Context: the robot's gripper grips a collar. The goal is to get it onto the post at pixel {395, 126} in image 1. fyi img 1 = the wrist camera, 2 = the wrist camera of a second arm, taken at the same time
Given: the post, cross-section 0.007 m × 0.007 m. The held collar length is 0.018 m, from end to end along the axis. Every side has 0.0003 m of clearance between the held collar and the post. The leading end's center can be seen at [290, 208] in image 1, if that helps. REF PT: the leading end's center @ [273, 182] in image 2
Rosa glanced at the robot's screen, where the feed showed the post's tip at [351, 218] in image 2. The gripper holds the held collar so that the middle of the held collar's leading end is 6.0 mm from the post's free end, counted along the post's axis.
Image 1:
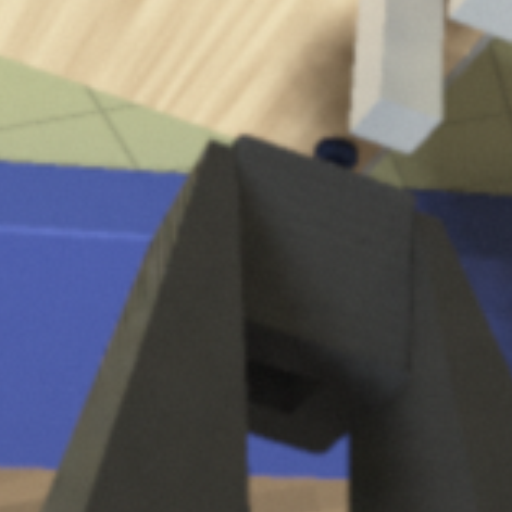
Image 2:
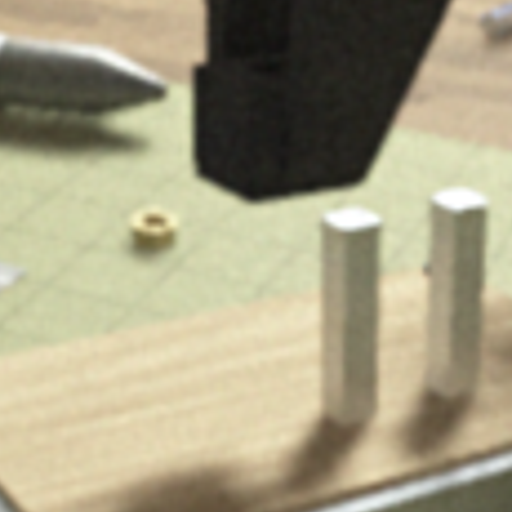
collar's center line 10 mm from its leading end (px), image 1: [280, 301]
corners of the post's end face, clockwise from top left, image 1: [380, 97], [441, 119], [409, 154], [349, 132]
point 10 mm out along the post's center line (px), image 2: [352, 158]
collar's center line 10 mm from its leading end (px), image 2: [273, 120]
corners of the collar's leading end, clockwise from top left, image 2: [190, 176], [294, 159], [359, 188], [250, 206]
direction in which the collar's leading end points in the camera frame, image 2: [0.01, 0.92, 0.40]
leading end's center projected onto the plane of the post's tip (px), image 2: [274, 218]
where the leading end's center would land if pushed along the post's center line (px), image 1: [295, 156]
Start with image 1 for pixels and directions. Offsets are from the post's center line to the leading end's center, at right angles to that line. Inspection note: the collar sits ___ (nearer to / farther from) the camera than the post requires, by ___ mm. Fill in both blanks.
Farther from, 7.0 mm
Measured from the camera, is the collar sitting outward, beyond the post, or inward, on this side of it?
Outward
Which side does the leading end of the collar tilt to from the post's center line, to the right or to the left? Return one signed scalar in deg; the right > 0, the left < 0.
0
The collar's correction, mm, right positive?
10.1 mm
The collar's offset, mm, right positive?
-10.1 mm
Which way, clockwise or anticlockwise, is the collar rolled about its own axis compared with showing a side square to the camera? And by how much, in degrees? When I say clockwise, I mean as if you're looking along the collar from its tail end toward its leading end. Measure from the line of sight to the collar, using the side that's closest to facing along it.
21° clockwise
